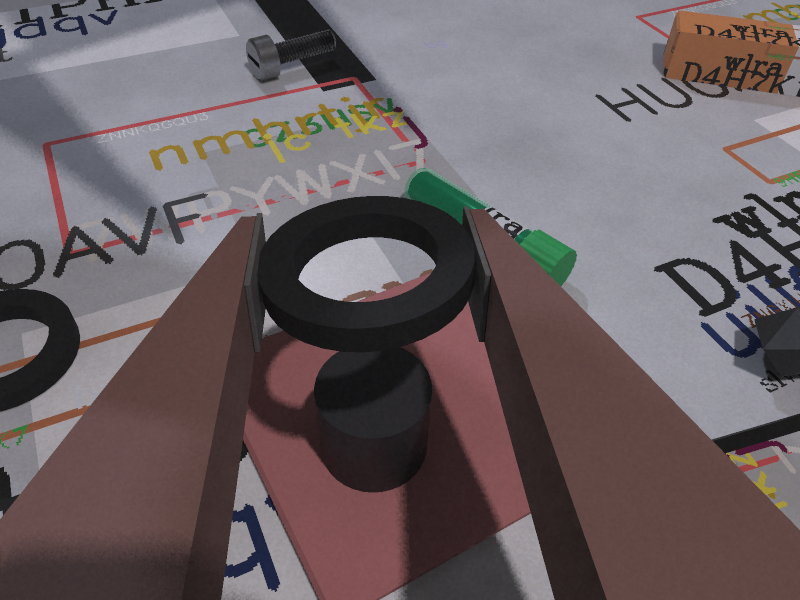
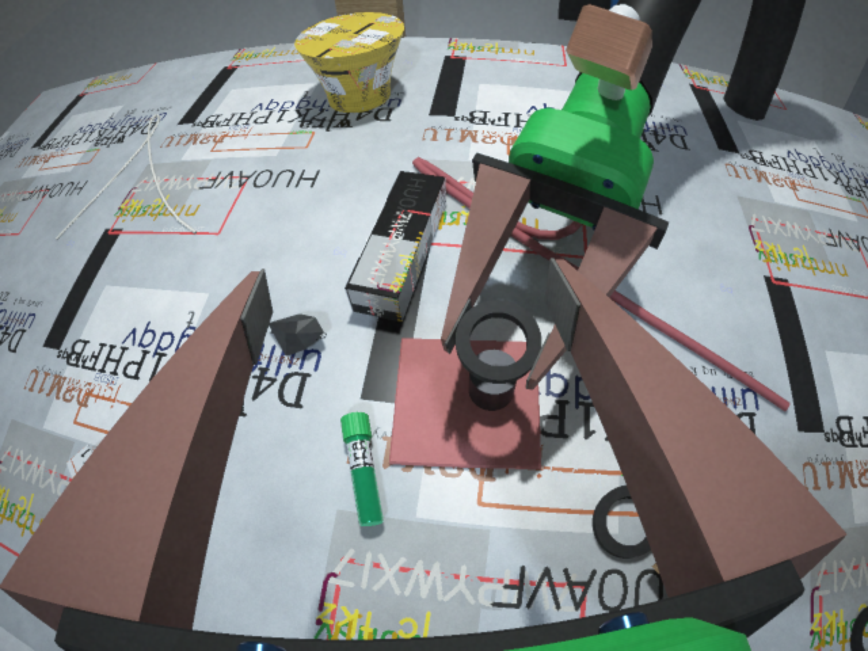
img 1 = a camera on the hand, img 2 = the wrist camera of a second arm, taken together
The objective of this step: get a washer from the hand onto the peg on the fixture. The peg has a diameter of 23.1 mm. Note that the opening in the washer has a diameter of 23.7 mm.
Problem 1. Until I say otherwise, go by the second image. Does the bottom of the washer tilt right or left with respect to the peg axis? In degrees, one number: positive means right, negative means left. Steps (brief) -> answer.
Bottom at (498,343)
10 mm back along its center line: (499,333)
If it were straight, that would be at (499,331)
The difference has a component of 0.6 px right
At about 2.53 px/mm, that's 0.6 / 2.53 = 0.2 mm
Its rear end leans asin(0.2 / 10) = 1° that way, so its bottom points left
=> -1
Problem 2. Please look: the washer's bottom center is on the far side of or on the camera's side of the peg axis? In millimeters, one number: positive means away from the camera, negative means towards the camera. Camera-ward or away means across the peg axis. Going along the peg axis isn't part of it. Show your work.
The second image: bottom at (498,343), peg at (493,371)
The first image: bottom at (368,278), peg at (373,387)
Let g be the gap along the axis, d the offset away from the second image's camera, and s the offset to the right in the second image
s ≈ 0.1 mm
In the second image it looks 11.5 mm out along the axis: 0.45 g + 0.89 d = 11.5
In the first image it looks 18.0 mm out along the axis: 0.59 g - 0.76 d - 0.29 s = 18.0
Solving: g = 28.6 mm, d = -1.5 mm
=> -1.5
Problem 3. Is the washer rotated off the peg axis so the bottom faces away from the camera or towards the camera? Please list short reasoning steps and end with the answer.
If it were straight, the washer would be seen about 30° from end-on
It's seen about 23° from end-on
Its rear end leans 30 - 23 = 7° towards the camera, so its bottom points away from the camera
=> away
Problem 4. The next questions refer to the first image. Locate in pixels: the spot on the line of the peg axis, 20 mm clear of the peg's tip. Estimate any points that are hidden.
(372,319)
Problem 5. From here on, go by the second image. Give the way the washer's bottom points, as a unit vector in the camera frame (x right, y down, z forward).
[0.04, 0.41, 0.91]
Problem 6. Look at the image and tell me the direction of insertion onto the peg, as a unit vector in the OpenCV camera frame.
[0.05, 0.53, 0.85]
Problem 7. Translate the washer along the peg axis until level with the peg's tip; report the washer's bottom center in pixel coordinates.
(493,374)
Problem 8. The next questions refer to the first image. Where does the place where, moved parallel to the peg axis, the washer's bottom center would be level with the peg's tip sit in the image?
(369,381)
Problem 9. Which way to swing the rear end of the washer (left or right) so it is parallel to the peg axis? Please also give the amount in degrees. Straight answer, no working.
right, 4°
